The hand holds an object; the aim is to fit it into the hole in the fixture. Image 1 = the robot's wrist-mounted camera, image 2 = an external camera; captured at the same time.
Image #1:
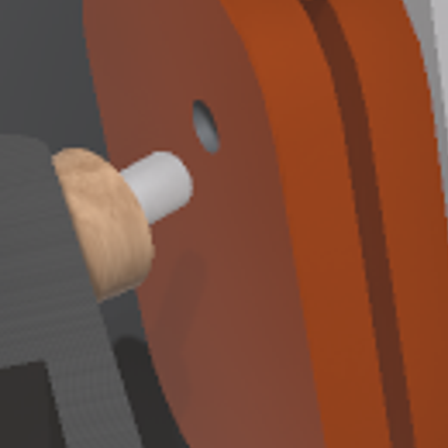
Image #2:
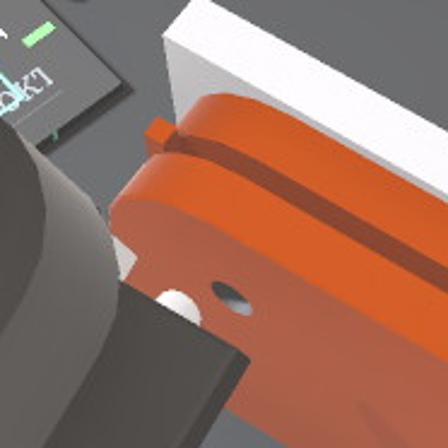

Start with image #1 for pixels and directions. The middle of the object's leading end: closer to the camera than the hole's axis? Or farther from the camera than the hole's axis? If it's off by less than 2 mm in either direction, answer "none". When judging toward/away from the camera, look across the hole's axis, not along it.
closer
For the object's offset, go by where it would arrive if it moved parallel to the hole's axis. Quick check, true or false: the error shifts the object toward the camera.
True
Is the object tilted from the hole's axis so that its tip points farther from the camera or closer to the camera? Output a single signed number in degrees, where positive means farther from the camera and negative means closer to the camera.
18.3
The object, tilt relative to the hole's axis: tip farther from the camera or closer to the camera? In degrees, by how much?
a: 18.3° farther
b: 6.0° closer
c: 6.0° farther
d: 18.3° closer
a
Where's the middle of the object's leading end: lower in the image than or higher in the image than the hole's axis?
lower
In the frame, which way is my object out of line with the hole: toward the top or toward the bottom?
bottom
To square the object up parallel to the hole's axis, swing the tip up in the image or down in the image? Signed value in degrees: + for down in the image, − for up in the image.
8.7
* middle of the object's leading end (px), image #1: (171, 177)
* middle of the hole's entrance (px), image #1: (205, 126)
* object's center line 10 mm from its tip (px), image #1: (101, 217)
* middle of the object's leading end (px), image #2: (180, 310)
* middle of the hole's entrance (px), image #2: (231, 298)
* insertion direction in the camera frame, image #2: [0.57, -0.73, 0.38]
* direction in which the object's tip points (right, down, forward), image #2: [0.53, -0.53, 0.66]
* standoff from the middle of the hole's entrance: 0.0095 m
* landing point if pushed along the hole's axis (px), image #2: (225, 253)
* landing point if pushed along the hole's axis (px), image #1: (253, 151)
